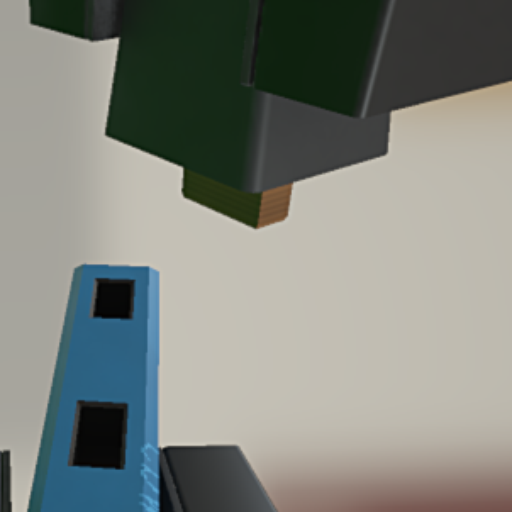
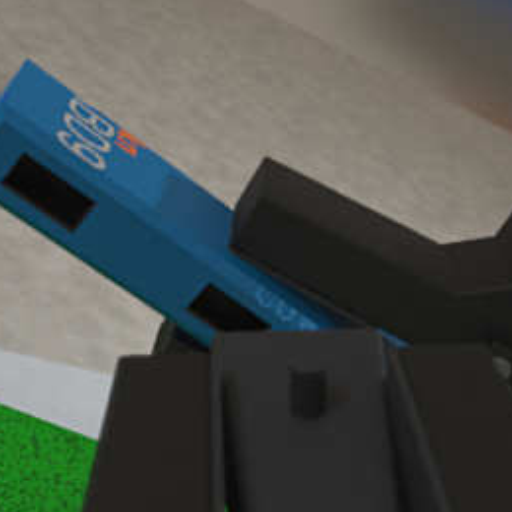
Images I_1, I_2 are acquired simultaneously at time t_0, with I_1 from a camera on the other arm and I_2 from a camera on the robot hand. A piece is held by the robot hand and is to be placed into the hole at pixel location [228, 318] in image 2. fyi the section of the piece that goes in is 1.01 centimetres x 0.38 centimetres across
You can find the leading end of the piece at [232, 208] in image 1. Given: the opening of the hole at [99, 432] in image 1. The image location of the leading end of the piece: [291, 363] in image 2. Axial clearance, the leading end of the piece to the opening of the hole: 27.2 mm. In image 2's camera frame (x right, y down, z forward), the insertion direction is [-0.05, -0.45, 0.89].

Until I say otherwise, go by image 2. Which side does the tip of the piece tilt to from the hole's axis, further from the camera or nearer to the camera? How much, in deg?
0°

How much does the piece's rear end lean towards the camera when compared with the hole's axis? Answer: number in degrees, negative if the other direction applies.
0

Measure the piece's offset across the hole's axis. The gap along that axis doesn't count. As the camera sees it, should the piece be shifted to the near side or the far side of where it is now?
the far side

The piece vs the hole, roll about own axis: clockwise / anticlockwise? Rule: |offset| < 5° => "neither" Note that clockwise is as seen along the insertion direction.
Anticlockwise

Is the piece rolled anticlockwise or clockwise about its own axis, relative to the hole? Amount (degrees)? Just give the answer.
40° anticlockwise

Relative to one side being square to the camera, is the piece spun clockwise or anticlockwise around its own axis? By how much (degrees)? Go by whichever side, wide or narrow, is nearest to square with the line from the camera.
7° clockwise
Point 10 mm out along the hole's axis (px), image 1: [102, 358]
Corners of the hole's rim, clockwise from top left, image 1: [80, 402], [124, 405], [120, 466], [72, 463]
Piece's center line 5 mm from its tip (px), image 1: [238, 156]
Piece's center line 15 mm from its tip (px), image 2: [302, 438]
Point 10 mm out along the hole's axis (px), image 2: [230, 353]
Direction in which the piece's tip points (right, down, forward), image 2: [-0.05, -0.45, 0.89]
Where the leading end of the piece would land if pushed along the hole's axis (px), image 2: [277, 263]
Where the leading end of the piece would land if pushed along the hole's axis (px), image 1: [204, 437]
